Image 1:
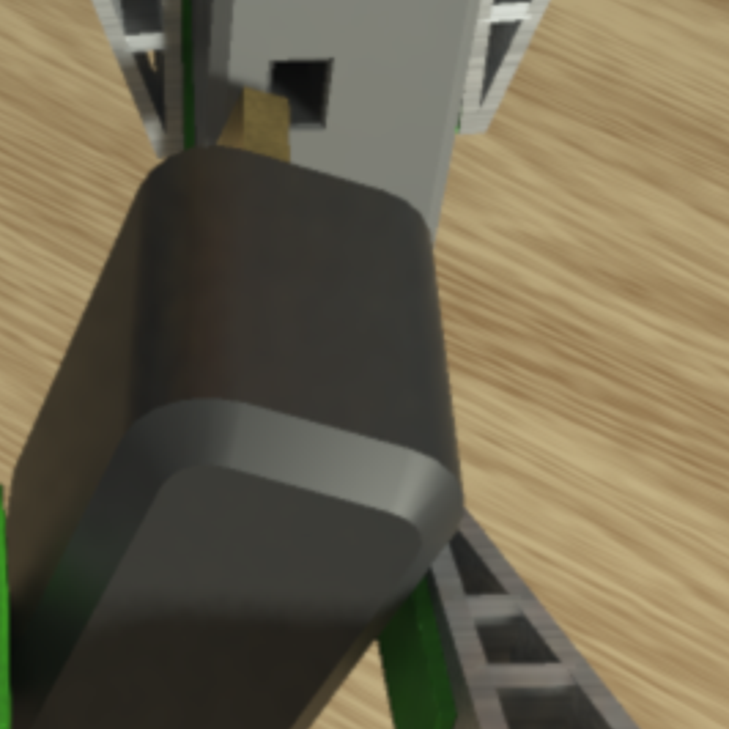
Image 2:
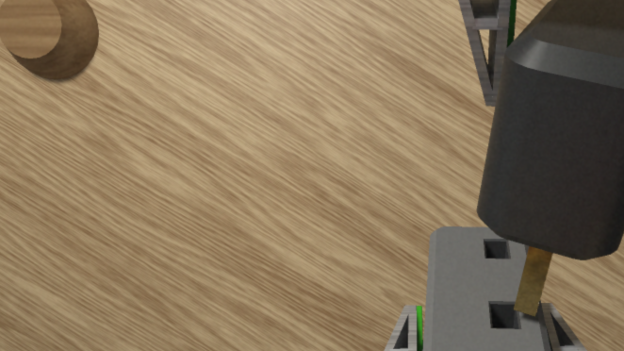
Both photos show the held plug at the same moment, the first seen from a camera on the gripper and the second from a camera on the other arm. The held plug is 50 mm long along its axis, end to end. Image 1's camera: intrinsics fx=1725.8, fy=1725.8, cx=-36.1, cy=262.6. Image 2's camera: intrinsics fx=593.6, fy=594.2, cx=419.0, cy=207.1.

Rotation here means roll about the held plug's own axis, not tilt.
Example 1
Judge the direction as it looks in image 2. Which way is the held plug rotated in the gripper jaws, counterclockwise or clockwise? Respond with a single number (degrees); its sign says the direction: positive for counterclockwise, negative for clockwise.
-18

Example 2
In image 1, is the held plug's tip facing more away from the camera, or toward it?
away

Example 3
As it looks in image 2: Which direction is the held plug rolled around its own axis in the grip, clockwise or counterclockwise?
clockwise

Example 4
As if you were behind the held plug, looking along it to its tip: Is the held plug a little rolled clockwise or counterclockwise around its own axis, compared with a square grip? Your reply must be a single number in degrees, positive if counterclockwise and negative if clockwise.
-18

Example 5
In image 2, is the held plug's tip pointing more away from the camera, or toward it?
away

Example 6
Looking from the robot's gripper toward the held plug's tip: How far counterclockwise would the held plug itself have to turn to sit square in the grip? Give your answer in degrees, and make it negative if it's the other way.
18
